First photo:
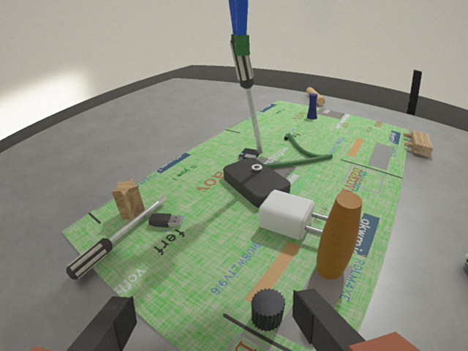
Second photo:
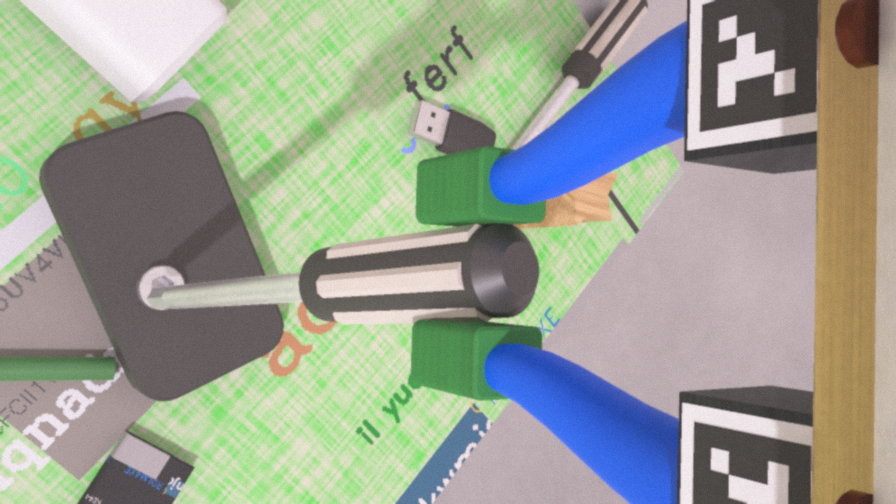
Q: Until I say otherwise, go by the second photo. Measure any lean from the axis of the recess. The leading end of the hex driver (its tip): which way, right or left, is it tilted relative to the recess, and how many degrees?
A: Left, 10°

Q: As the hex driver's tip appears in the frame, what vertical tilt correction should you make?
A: Tip tilted up

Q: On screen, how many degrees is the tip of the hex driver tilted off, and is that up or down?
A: 4°, down

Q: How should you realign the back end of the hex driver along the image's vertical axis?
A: Tilt it down

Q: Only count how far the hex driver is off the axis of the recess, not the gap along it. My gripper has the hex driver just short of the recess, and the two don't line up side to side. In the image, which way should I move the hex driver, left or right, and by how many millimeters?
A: Right, 4.9 mm

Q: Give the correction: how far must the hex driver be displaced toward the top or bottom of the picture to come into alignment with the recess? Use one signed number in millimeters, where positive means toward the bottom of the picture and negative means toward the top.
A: -2.3 mm

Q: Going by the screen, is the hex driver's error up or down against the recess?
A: The error is down on the screen.

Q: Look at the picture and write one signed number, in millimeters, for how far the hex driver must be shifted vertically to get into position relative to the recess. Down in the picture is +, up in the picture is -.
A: -2.3 mm
